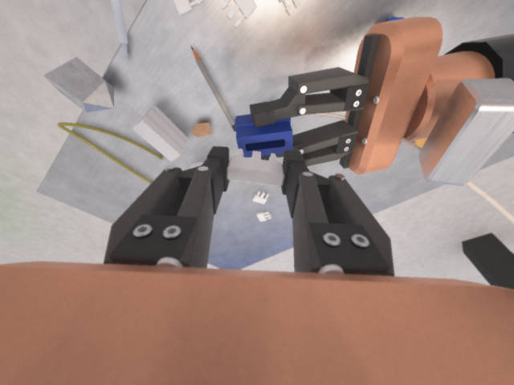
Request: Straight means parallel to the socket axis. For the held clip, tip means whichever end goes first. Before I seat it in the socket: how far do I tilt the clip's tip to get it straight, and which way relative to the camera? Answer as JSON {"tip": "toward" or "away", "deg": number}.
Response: {"tip": "toward", "deg": 10}

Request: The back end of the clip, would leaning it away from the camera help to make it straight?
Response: Yes

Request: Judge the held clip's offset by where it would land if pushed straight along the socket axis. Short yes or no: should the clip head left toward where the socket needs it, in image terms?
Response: No

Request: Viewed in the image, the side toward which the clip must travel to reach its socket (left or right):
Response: Right

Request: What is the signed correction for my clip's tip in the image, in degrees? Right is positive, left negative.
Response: -2°

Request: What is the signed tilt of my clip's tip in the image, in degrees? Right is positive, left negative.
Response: 2°

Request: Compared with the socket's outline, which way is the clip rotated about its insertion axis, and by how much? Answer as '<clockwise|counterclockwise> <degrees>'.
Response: clockwise 15

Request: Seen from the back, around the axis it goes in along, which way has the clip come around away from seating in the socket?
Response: Clockwise

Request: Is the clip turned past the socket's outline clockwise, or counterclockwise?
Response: clockwise

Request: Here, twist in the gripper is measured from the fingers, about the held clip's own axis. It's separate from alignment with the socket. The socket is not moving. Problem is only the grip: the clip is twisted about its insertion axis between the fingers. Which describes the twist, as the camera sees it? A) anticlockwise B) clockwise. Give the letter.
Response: B
